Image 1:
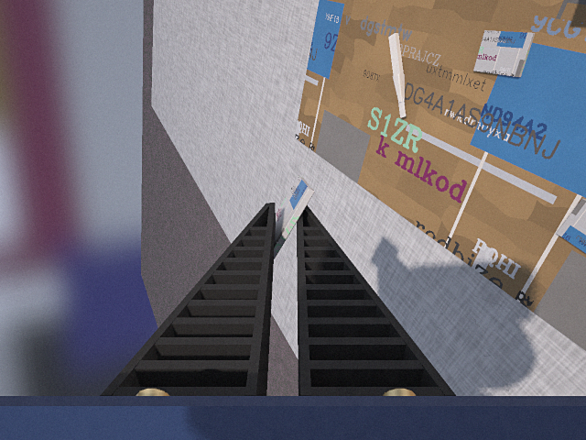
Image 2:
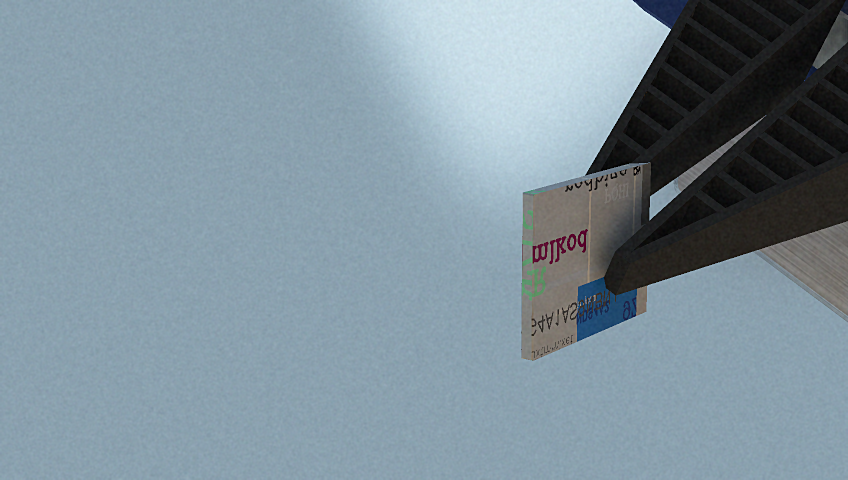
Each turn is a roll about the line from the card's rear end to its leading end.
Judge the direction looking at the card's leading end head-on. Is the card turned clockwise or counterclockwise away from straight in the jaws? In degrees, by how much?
counterclockwise, 31°
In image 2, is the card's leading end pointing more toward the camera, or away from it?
toward
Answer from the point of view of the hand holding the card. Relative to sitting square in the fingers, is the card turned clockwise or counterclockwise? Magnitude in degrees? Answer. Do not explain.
clockwise, 31°
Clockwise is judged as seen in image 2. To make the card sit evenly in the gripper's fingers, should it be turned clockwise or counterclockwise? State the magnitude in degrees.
clockwise, 31°
